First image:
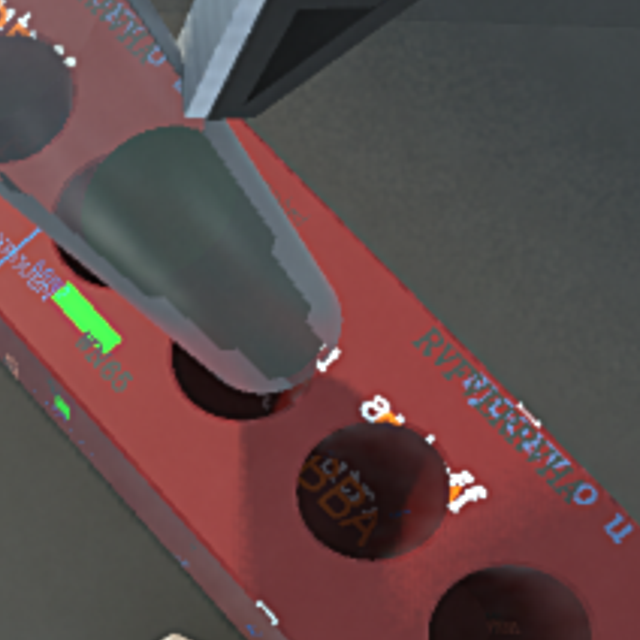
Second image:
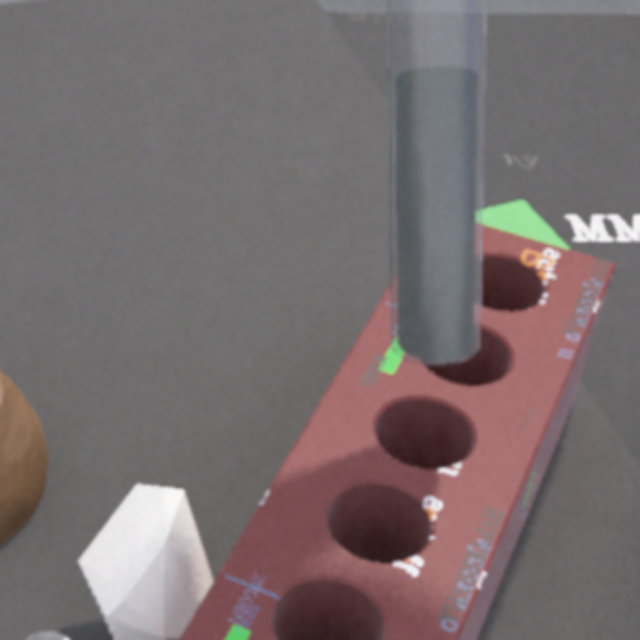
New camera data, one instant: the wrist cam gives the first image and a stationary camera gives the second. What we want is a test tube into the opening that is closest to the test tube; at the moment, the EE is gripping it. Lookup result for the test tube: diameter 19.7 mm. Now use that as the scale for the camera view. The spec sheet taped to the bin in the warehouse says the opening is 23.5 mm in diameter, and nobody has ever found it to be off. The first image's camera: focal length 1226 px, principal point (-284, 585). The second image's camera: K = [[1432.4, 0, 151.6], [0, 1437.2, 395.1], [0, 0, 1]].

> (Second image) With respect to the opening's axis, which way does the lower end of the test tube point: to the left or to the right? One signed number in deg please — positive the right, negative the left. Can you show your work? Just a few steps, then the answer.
Lower end at (435, 349)
50 mm back along its center line: (436, 130)
If it were straight, that would be at (474, 163)
The difference has a component of 45.5 px to the left
At about 4.95 px/mm, that's 45.5 / 4.95 = 9.2 mm
Its back end leans asin(9.2 / 50) = 11° that way, so its lower end points to the right
Answer: 11

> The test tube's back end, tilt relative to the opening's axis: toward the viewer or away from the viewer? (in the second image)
away

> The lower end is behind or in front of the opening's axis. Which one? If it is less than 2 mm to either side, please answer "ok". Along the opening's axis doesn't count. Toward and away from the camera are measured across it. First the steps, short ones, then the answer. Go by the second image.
The second image: lower end at (435, 349), opening at (425, 431)
The first image: lower end at (270, 329), opening at (244, 352)
Let g be the gap along the axis, d the offset away from the second image's camera, and s the offset to the right in the second image
s ≈ -1.7 mm
In the second image it looks 18.4 mm out along the axis: 0.72 g + 0.7 d = 18.4
In the first image it looks 1.2 mm across the axis (right is positive): -1.0 d + 0.09 s = 1.2
Solving: g = 26.9 mm, d = -1.4 mm
Answer: ok
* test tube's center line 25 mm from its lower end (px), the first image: (232, 287)
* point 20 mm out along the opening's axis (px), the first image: (263, 326)
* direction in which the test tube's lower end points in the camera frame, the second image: [0.08, 0.90, 0.43]
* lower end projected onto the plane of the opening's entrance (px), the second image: (417, 433)
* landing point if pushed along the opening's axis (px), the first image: (244, 364)
